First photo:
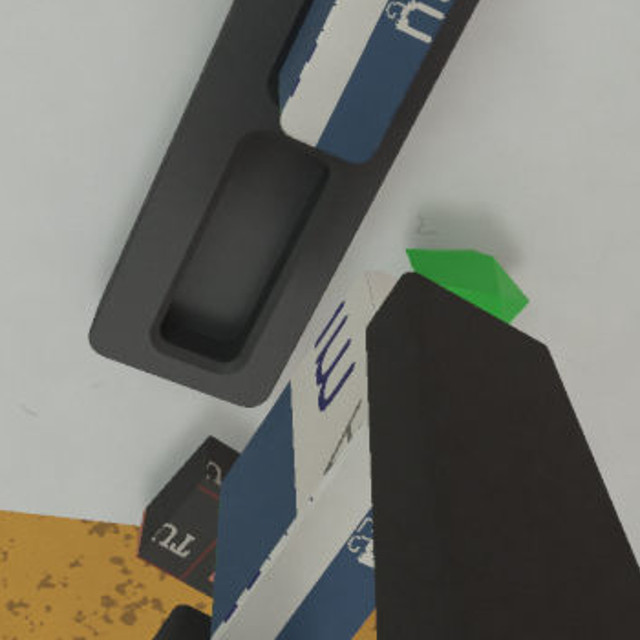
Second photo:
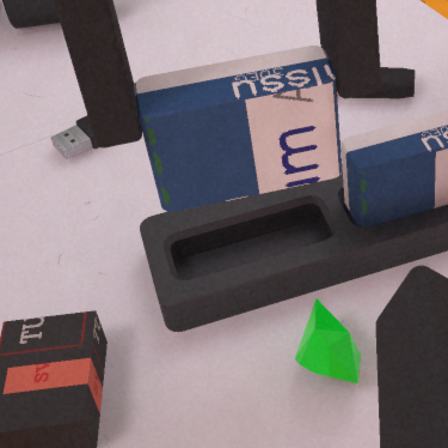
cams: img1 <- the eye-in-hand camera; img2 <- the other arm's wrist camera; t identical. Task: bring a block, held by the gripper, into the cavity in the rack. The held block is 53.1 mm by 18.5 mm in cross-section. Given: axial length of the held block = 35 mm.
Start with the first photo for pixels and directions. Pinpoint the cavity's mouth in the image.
(242, 258)
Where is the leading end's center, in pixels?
(332, 403)
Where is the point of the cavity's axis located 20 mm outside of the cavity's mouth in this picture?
(239, 303)
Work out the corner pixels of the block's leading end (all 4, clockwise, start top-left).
(368, 266), (452, 310), (300, 525), (219, 491)
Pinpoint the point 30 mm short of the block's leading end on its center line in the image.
(346, 524)
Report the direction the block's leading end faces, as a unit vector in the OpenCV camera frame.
[-0.07, -0.35, 0.93]
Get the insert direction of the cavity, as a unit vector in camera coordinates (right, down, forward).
[-0.07, -0.35, 0.93]
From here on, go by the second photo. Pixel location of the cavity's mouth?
(250, 236)
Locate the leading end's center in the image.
(249, 176)
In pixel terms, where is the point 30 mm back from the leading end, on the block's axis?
(236, 94)
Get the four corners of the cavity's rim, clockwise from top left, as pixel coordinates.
(167, 238), (316, 197), (334, 233), (178, 278)
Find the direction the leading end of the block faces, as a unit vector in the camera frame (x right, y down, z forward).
[0.05, 0.74, 0.67]
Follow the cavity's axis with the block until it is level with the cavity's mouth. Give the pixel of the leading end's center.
(265, 273)
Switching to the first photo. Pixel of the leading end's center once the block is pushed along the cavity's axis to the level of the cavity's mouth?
(319, 288)
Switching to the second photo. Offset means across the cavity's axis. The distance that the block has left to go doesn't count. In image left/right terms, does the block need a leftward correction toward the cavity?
Yes
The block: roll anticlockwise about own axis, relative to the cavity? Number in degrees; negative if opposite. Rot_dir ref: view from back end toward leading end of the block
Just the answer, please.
-5.2
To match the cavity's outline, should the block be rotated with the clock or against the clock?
against
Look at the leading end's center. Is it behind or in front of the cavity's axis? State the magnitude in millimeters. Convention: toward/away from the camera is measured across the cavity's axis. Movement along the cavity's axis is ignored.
in front, 18 mm
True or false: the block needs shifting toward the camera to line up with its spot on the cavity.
False
